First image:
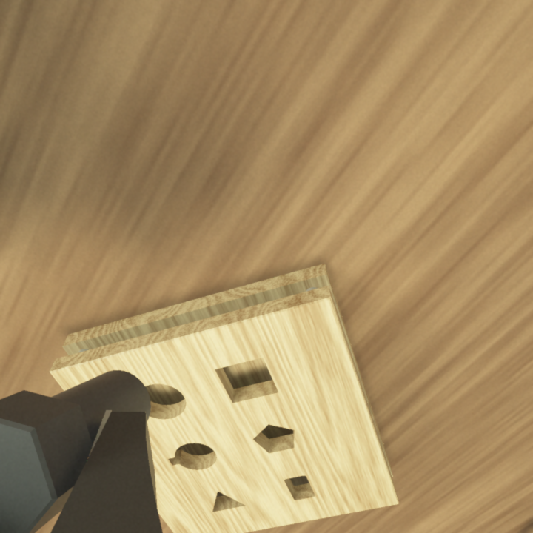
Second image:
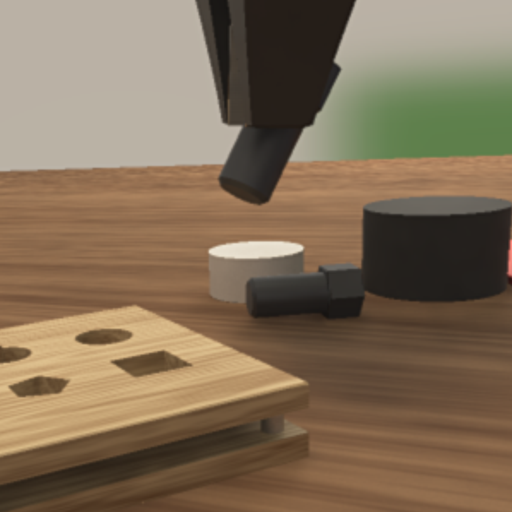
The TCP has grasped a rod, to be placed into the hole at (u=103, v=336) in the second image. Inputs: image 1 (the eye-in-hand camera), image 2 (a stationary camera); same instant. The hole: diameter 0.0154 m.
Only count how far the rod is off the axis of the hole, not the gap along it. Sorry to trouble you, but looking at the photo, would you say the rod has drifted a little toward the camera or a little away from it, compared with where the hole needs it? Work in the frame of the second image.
away
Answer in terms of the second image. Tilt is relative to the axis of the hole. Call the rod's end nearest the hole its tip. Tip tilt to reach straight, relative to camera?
17° away from the camera.
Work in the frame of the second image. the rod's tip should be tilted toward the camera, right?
no
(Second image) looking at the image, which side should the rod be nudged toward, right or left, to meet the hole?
left
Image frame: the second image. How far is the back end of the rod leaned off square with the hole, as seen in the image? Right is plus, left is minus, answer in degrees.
28°
